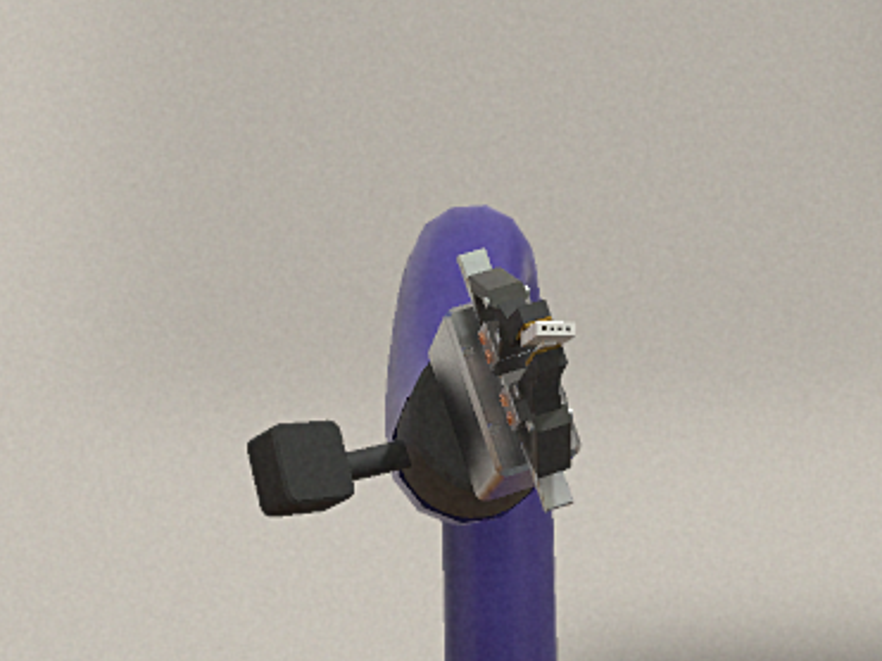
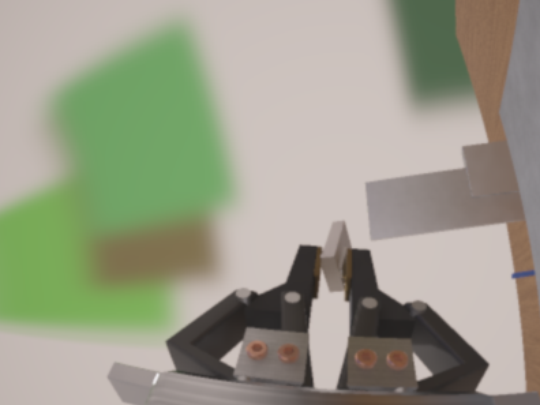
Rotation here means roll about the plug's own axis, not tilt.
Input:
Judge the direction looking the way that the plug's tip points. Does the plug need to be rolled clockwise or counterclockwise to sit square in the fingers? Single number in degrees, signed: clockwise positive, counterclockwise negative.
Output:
18
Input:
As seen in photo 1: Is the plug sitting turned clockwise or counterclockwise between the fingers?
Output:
clockwise
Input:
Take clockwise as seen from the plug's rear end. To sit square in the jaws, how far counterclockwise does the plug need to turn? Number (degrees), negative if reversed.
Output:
-18
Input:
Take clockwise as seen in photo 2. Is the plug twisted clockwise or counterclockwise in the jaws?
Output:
counterclockwise
